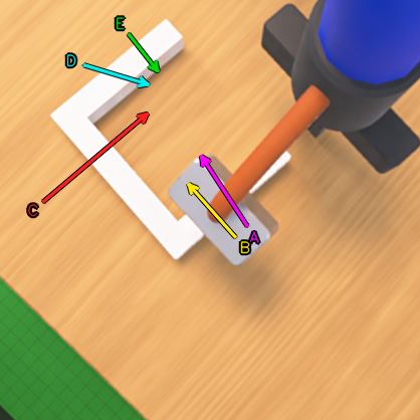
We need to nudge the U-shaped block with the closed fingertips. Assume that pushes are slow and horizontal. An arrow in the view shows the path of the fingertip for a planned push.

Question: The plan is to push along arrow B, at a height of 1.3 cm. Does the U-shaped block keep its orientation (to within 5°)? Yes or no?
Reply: Yes
